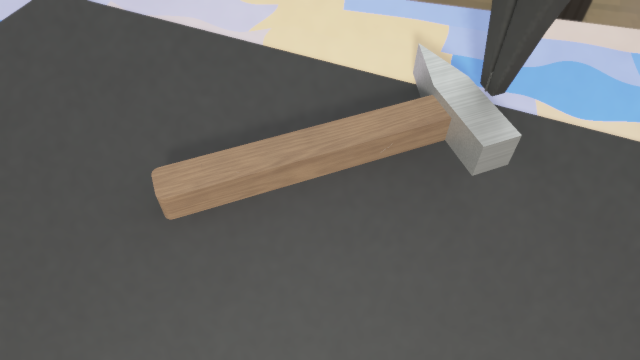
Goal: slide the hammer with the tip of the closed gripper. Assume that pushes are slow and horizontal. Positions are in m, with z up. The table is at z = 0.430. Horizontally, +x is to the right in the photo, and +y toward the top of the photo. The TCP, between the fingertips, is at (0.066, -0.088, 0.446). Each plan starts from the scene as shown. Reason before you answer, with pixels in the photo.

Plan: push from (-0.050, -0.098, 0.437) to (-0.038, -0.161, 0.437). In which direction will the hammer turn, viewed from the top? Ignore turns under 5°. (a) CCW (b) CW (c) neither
Center of mass: (445, 116)
Path: (322, 108) to (341, 180)
Looking along the push, its line passes 0.076 m right of the center of mass.
Pushing on the right turns it counterclockwise.
Answer: a

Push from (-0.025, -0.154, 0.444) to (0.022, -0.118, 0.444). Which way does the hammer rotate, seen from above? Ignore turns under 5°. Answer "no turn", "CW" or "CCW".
Center of mass: (445, 116)
Path: (364, 163) to (433, 121)
The line of the push goes through the center of mass.
The fingertip meets that side 74° from head-on, so it slides along it, and the force ends up left of the center of mass.
That turns it clockwise.
Answer: CW

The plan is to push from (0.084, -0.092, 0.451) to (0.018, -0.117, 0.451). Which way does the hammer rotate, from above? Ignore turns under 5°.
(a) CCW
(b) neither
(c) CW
Center of mass: (445, 116)
Path: (522, 87) to (429, 112)
The line of the push goes through the center of mass.
That leaves almost no lever to turn it.
Answer: b

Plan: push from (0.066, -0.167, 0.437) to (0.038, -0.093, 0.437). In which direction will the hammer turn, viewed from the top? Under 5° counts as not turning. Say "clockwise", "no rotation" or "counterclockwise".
Center of mass: (445, 116)
Path: (519, 188) to (449, 103)
Looking along the push, its line passes 0.014 m right of the center of mass.
Pushing on the right turns it counterclockwise.
Answer: counterclockwise

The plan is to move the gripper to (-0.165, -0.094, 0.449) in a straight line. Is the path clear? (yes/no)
Path of the gripper's tip: (491, 89) to (149, 89)
Height above the table: 0.016 m to 0.019 m
After 0.013 m, a finger hits the hammer at (471, 80).
Answer: no
